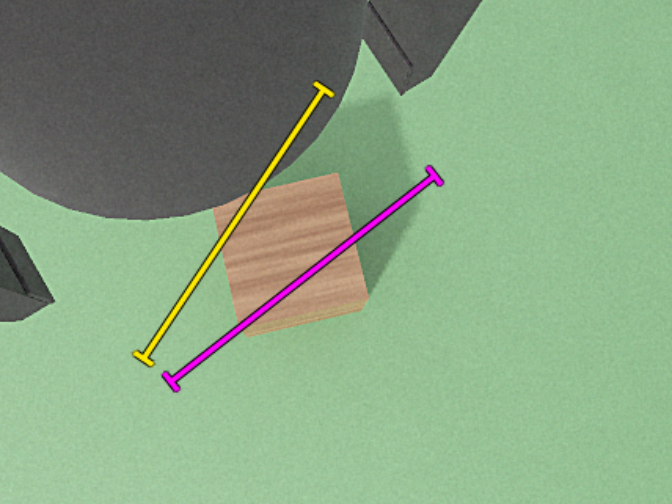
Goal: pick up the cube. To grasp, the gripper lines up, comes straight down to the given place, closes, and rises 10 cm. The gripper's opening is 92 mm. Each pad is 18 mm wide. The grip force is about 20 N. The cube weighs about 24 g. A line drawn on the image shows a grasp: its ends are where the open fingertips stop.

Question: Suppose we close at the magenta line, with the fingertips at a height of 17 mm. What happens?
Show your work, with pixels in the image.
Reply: Open fingertips: [170, 381] and [434, 175]
Way in: clear.
The fingers overlap it by 17 mm from their tips.
Width at the pads: 41 mm
Once gripped, the pads press on it about 10° from head-on.
Weight: about 24 g
Center of mass: [290, 259], 7 mm horizontally from the middle of where it's gripped
The pads can hold that.
Answer: It's held firmly, and lifts cleanly.
